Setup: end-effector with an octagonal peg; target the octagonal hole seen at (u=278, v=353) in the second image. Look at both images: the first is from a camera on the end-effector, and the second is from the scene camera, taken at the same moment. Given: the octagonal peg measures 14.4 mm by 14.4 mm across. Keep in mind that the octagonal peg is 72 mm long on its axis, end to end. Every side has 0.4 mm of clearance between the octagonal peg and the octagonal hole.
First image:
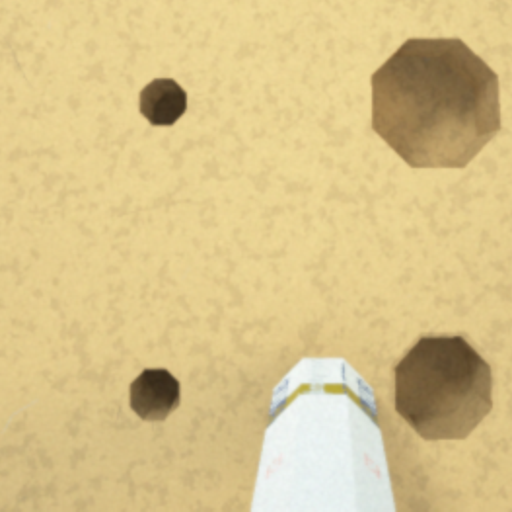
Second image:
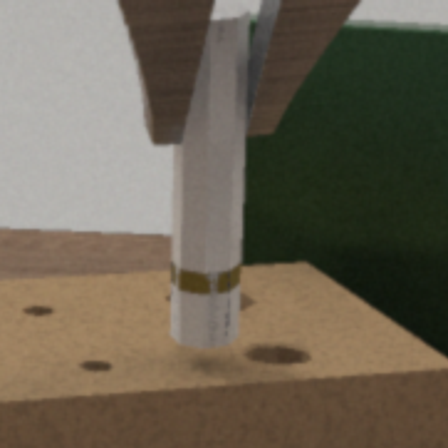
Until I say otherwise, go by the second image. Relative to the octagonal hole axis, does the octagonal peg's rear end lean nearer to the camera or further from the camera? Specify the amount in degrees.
6° nearer
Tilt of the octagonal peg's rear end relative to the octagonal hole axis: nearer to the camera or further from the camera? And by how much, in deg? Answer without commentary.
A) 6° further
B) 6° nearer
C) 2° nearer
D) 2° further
B
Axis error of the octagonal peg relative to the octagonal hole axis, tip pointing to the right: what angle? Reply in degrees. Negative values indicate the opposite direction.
+1
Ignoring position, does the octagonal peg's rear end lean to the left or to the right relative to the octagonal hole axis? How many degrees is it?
1° left
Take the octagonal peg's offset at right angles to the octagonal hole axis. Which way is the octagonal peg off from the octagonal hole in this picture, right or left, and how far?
Left, 17.2 mm
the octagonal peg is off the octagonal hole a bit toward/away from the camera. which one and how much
toward, 8.5 mm
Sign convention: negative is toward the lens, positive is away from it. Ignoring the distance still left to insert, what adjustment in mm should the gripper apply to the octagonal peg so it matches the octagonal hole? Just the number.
8.5
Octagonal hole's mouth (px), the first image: (444, 389)
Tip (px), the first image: (323, 409)
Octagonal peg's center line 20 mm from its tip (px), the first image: (323, 461)
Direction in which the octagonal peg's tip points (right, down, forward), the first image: [0.00, 0.10, 1.00]
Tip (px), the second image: (204, 335)
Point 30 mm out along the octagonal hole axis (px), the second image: (287, 222)
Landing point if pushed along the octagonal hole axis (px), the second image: (202, 360)
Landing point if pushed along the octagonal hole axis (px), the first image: (320, 400)
